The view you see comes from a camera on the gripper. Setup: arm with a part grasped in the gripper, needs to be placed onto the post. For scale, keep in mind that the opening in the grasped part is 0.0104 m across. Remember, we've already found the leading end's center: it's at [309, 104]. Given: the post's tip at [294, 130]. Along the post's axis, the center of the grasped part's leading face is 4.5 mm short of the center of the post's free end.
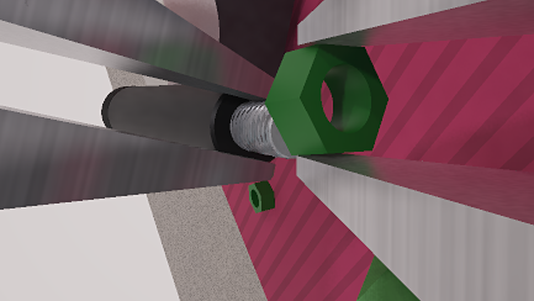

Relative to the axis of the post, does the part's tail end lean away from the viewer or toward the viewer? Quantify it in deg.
8 deg away
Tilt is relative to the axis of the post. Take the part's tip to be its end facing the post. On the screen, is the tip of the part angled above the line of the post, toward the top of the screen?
No
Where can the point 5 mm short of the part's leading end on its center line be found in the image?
[330, 100]
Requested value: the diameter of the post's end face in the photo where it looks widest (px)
57
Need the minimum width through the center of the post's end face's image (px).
48
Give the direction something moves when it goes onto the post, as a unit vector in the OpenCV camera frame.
[-0.47, -0.02, 0.88]
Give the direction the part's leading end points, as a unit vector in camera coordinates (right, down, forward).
[-0.59, 0.10, 0.80]
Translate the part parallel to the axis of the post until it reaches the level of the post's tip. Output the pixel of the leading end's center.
[294, 103]
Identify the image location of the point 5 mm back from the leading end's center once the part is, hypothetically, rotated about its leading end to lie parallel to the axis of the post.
[327, 104]
